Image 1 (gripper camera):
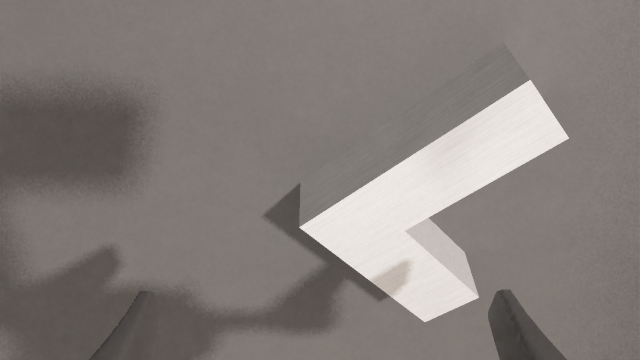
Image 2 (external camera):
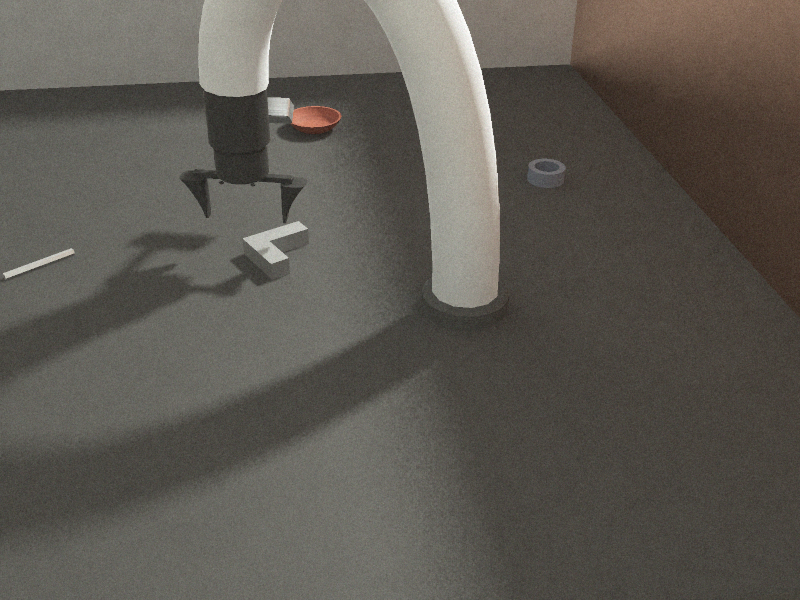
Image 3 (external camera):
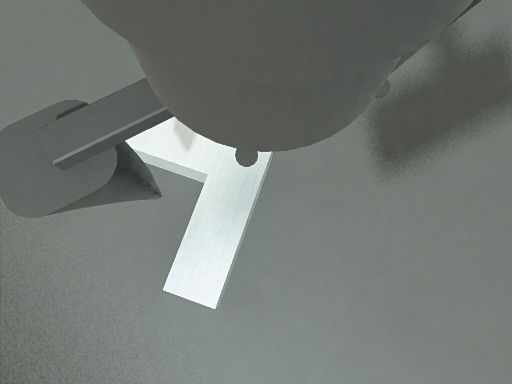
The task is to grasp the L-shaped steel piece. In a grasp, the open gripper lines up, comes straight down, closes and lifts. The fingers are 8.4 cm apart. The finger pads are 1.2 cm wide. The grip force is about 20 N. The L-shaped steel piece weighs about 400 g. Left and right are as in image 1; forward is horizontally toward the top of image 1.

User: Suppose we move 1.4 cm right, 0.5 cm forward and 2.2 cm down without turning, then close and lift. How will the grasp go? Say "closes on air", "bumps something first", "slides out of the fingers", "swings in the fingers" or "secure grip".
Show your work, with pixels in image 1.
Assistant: Open fingertips: [225, 225] and [525, 225]
Their height above the table: 2.4 cm
Way in: clear.
Between the pads: nothing. They close 0.4 cm short of it.
Answer: closes on air

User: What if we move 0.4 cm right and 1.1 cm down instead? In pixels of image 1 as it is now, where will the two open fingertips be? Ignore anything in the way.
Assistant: [183, 269] and [496, 268]
